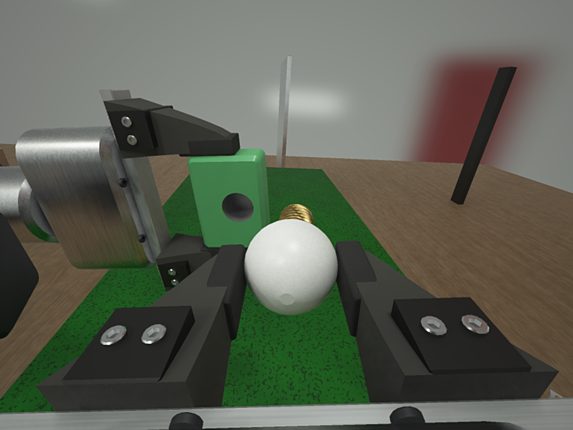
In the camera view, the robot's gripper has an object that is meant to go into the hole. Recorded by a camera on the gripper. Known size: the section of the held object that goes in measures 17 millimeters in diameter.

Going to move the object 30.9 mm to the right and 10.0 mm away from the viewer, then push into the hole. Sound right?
Not yet. That move goes the wrong way. Move the object 30.9 mm to the left and 10.0 mm away from the viewer. Then push it straight in.
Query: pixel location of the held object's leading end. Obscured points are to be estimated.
(296, 218)
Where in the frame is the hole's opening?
(237, 207)
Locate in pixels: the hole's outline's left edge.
(222, 203)
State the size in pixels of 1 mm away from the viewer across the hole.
1.6
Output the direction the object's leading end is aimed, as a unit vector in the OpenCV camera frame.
[0.09, -0.45, 0.89]
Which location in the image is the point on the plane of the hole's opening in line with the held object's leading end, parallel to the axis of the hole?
(297, 208)
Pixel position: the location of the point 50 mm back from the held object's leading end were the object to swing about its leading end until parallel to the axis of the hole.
(292, 290)
